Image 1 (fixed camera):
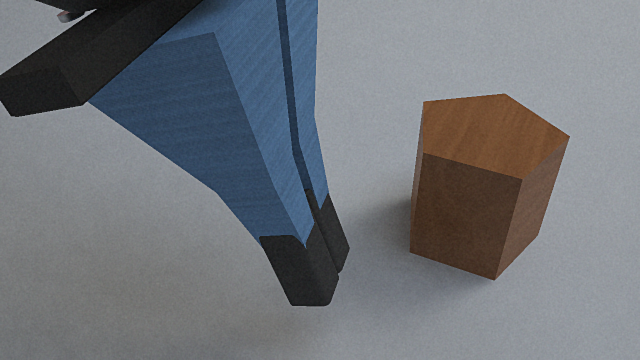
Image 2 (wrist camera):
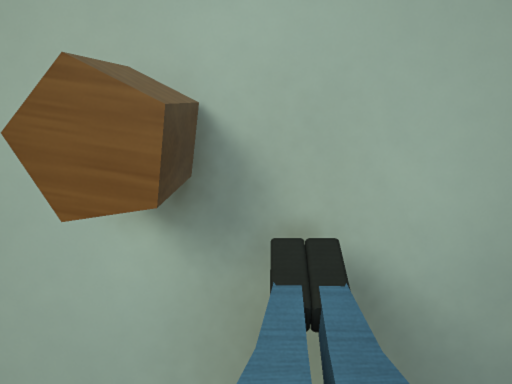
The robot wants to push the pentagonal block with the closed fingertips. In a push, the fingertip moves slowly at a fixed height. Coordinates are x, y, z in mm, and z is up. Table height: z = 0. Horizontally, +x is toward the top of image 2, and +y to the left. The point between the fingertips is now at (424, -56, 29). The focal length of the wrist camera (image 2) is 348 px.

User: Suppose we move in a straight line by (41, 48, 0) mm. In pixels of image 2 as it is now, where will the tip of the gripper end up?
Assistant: (155, 126)

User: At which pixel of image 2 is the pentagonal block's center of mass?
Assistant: (121, 138)

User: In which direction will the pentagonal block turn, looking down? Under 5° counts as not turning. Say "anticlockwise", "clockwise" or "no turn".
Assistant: anticlockwise

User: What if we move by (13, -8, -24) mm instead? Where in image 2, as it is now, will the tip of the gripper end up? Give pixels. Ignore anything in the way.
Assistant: (321, 194)

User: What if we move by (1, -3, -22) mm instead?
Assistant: (308, 224)

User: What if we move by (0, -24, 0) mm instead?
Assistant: (376, 251)
